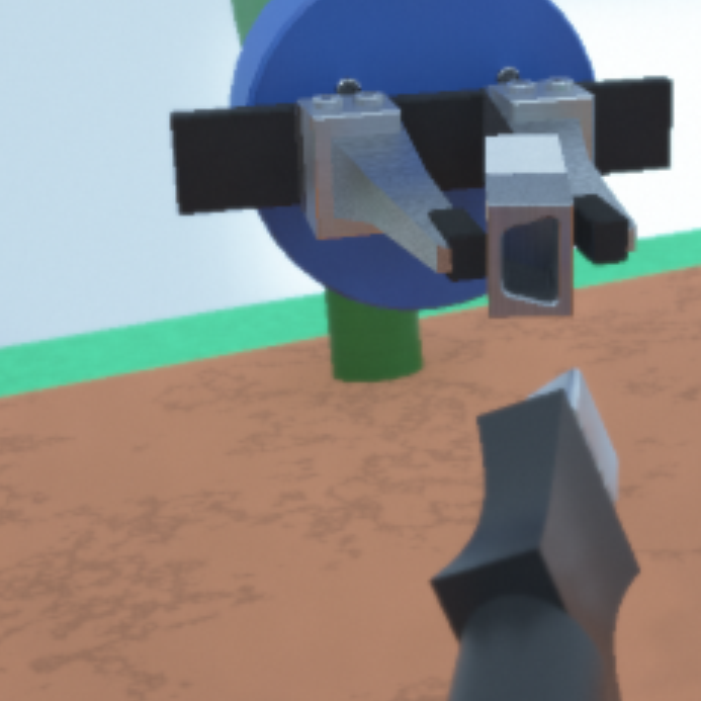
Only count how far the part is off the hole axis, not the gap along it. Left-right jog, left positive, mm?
2 mm
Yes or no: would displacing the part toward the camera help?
Yes
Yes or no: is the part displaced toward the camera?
No
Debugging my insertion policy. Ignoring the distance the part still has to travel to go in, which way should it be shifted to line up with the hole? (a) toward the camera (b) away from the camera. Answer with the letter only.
a
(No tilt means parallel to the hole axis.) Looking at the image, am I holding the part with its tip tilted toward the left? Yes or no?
No
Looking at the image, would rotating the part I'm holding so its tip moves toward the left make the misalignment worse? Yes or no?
No
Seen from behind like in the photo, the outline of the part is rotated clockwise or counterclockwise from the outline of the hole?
counterclockwise
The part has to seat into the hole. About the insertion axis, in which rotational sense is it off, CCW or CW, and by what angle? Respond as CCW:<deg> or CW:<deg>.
CCW:21.8
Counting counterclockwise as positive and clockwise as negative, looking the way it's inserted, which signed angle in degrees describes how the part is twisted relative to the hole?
21.8°
